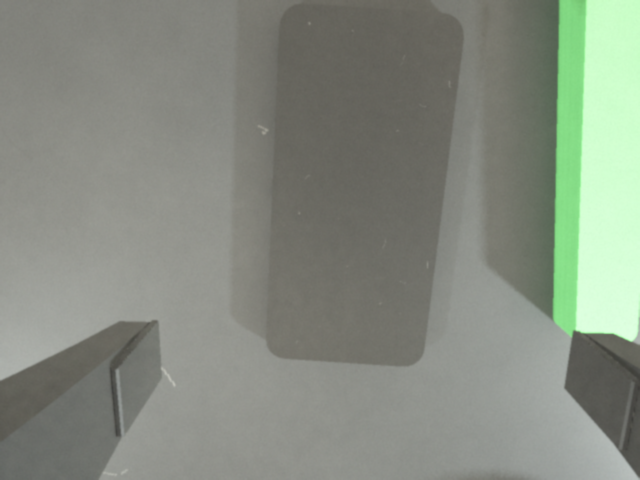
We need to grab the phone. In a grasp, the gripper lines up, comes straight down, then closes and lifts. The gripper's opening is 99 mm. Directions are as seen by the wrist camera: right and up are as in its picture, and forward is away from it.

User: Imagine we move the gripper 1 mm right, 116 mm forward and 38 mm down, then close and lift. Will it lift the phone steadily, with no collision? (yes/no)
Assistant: no

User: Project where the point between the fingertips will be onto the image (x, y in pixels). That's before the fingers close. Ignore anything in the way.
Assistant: [344, 376]

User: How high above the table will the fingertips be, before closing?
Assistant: 7 mm

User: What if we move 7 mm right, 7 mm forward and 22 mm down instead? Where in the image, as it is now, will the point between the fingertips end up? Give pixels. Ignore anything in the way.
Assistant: [389, 433]

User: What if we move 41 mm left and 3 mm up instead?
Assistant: [194, 342]
